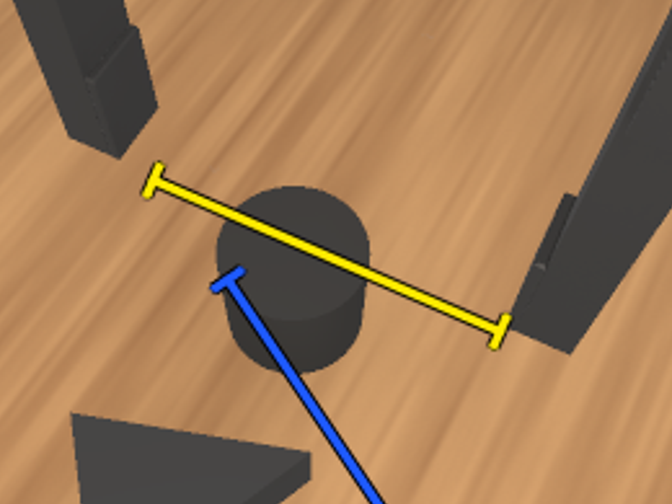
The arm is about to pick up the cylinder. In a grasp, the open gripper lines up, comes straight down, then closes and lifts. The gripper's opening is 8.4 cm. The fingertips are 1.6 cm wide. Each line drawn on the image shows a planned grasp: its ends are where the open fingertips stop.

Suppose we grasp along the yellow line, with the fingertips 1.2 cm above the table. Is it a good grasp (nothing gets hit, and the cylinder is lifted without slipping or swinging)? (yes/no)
yes
